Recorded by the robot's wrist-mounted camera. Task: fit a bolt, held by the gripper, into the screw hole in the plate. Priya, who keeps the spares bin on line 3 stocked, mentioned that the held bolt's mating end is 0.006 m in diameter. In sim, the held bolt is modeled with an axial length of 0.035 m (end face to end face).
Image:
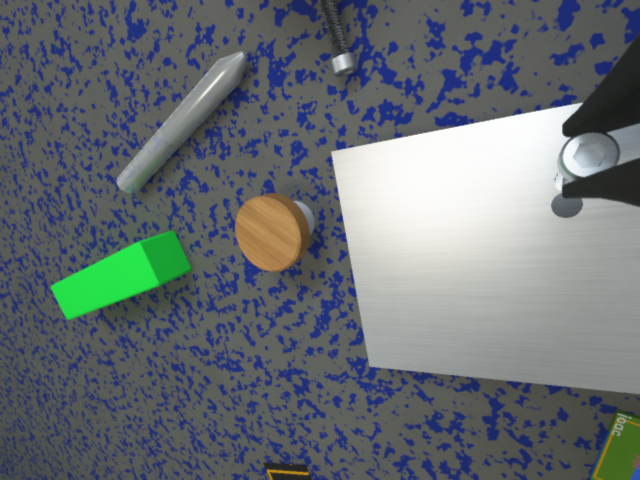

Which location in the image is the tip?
(566, 181)
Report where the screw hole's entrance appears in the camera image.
(566, 204)
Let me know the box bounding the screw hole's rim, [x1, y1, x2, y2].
[551, 191, 582, 218]
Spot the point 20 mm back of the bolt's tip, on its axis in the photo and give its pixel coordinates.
(577, 168)
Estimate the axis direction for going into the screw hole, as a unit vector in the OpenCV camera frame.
[0.44, -0.28, 0.85]
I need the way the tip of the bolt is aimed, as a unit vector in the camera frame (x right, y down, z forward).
[0.46, 0.00, 0.89]
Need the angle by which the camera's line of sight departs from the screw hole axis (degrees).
13
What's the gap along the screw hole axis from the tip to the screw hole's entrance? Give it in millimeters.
Hard to tell from nearly end-on: probably 0 to 11 mm. A look from the side would help.
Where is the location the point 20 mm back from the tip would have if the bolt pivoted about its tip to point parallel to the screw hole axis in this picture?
(576, 194)
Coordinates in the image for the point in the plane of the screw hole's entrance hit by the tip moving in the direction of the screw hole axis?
(565, 179)
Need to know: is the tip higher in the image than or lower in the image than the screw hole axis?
Higher
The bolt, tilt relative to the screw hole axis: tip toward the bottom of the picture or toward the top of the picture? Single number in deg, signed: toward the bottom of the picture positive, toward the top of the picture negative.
+16
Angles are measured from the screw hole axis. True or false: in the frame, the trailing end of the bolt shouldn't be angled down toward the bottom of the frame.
False
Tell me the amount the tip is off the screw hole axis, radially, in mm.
6.9
